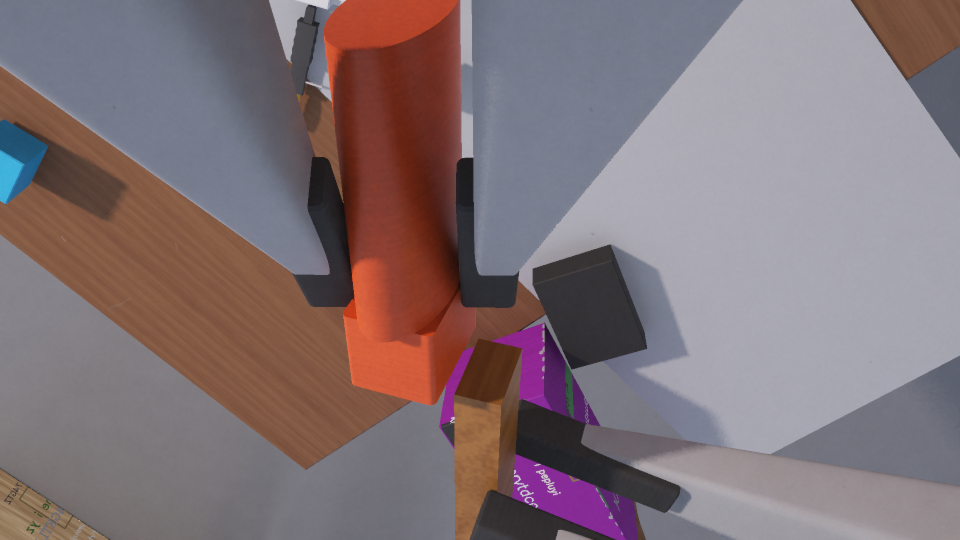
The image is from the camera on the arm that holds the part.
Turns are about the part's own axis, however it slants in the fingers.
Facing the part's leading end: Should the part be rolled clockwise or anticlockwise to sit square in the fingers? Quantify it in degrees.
Clockwise, 18.8 degrees
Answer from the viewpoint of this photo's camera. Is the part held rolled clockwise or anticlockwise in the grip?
Clockwise
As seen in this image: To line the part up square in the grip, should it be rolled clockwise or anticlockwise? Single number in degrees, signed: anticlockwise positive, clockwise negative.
18.8
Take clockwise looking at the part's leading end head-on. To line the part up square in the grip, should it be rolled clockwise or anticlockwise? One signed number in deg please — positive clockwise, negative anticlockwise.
18.8
